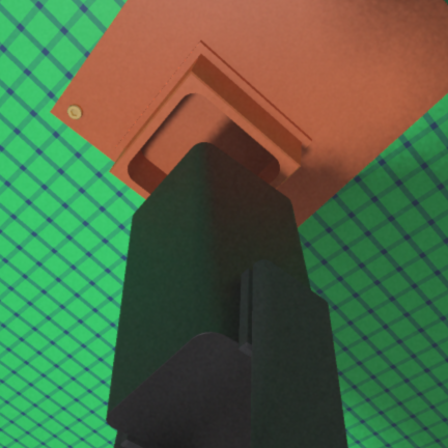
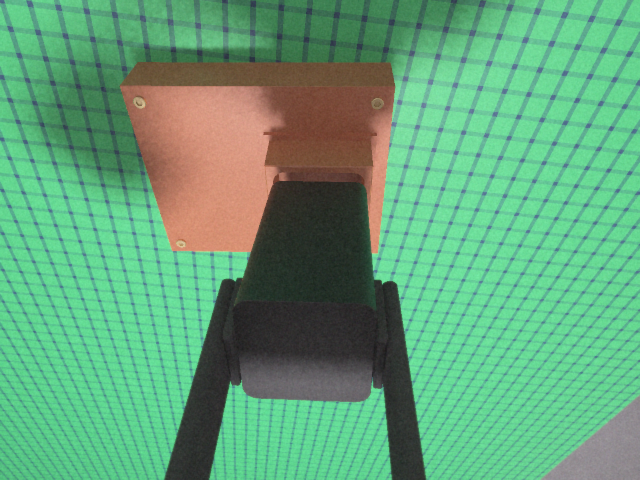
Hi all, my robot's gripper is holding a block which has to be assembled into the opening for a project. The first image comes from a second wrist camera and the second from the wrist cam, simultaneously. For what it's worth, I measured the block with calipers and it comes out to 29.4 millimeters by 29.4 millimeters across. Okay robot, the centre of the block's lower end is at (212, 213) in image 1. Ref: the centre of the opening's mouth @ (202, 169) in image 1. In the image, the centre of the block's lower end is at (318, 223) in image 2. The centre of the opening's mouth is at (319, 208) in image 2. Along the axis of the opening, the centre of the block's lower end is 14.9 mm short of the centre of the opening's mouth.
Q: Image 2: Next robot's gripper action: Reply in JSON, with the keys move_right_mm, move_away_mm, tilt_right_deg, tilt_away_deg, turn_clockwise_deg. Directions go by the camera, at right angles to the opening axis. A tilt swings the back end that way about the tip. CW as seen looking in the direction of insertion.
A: {"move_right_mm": -0.1, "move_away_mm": 6.2, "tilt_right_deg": 2, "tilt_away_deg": 11, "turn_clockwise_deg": 0}
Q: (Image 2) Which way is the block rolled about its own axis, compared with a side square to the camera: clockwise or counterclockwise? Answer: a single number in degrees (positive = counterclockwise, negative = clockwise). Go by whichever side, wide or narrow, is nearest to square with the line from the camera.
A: 5
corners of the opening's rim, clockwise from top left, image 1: (192, 85), (286, 167), (211, 241), (121, 171)
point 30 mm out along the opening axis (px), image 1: (181, 228)
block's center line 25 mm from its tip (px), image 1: (215, 283)
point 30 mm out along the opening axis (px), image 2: (316, 271)
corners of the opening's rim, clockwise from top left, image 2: (272, 172), (365, 173), (360, 241), (278, 240)
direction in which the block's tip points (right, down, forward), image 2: [0.05, -0.53, 0.85]
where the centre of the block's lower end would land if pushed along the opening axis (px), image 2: (320, 194)
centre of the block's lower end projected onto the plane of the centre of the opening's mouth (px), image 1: (219, 185)
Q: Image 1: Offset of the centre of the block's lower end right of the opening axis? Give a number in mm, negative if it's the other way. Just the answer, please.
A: 5.5
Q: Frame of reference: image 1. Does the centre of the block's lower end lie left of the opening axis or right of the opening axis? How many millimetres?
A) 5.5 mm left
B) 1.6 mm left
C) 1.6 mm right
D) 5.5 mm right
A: D
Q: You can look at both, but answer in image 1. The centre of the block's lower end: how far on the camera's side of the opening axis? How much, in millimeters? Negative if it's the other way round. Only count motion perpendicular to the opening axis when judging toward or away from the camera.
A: -2.8
